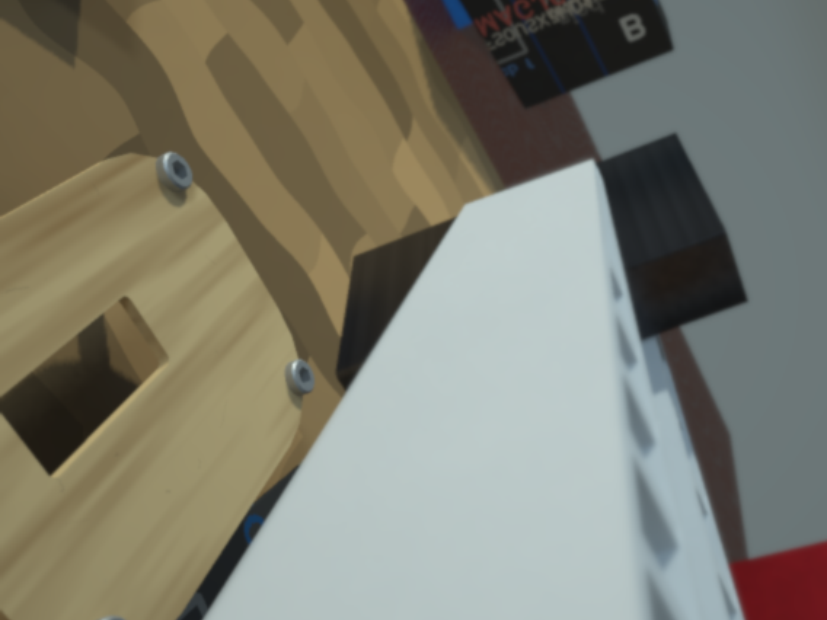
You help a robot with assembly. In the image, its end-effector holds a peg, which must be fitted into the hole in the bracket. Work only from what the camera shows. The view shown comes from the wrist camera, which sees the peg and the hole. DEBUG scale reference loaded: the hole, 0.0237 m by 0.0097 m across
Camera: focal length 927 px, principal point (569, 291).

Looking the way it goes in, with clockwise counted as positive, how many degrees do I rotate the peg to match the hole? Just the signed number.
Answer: +11.6
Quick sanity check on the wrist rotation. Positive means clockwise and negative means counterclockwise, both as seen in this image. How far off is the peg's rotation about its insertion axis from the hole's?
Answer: -11.6°
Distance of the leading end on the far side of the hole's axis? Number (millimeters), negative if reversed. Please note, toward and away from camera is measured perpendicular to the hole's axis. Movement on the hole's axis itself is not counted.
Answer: 9.0
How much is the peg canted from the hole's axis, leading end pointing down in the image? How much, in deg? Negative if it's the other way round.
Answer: 1.4
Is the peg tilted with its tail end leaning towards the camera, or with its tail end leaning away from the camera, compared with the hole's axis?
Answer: away
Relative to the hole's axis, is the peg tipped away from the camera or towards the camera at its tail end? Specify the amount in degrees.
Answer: away, 9.6 degrees
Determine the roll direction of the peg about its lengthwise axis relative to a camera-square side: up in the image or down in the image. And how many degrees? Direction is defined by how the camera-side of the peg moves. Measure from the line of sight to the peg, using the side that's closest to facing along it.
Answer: down, 31.9 degrees
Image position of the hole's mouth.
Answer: (93, 379)
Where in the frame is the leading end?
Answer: (365, 339)
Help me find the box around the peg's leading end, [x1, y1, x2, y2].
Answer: [334, 253, 388, 438]
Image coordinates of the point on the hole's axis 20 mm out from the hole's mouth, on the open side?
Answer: (244, 324)
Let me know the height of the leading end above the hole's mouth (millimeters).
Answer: 27.5 mm
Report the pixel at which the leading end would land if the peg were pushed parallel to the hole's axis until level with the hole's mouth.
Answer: (165, 407)
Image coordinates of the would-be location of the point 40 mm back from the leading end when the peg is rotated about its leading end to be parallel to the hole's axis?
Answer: (711, 222)
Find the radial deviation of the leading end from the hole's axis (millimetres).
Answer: 10.6 mm
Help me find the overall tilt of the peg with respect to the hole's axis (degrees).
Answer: 9.6 degrees
